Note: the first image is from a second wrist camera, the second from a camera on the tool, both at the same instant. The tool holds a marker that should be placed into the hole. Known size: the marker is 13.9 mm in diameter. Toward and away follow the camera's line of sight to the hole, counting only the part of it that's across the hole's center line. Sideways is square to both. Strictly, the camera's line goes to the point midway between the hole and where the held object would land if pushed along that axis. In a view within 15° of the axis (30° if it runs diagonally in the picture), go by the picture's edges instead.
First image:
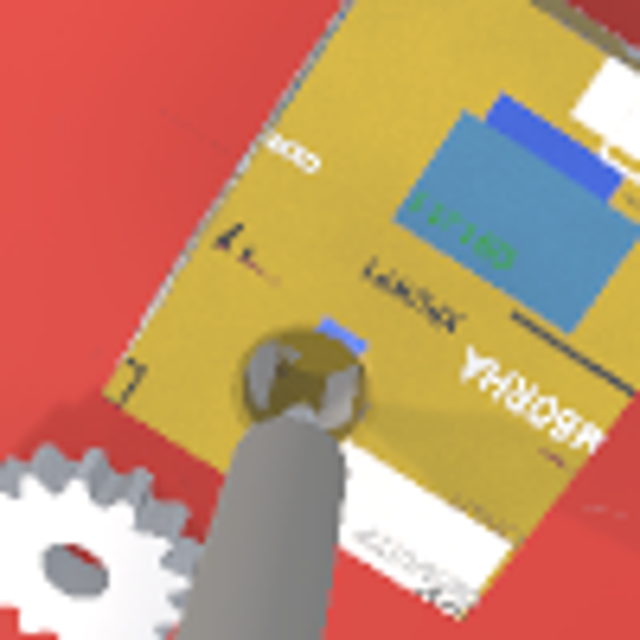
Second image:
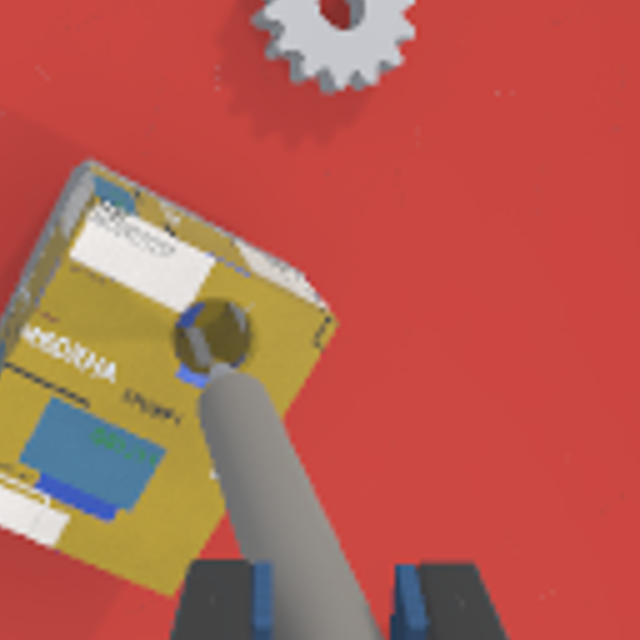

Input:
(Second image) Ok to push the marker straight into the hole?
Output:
Not yet. Move the marker 1.2 mm towards the camera. Then slide it straight in.

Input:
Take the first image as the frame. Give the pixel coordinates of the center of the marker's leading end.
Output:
(304, 404)

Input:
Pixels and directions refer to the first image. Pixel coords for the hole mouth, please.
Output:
(304, 394)

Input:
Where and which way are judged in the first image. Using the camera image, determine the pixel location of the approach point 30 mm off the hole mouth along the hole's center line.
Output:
(284, 478)

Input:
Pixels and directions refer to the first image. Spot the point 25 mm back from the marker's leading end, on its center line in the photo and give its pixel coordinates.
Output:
(287, 476)

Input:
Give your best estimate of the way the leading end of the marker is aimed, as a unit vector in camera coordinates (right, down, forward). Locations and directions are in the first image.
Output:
[0.20, -0.26, 0.94]

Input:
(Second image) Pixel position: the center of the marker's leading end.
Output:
(215, 361)

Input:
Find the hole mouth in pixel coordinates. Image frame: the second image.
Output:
(212, 340)

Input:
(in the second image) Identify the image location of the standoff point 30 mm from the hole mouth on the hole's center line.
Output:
(235, 394)

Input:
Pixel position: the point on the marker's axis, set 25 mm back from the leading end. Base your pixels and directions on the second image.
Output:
(234, 409)

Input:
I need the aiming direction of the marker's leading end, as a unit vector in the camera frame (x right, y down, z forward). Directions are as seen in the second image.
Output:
[-0.17, -0.28, 0.94]

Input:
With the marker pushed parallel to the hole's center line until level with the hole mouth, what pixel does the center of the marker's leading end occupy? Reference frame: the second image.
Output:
(210, 347)

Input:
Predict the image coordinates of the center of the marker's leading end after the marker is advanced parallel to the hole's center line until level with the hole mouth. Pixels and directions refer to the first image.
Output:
(309, 383)

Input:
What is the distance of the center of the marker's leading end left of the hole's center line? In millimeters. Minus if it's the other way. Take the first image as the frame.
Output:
-0.2
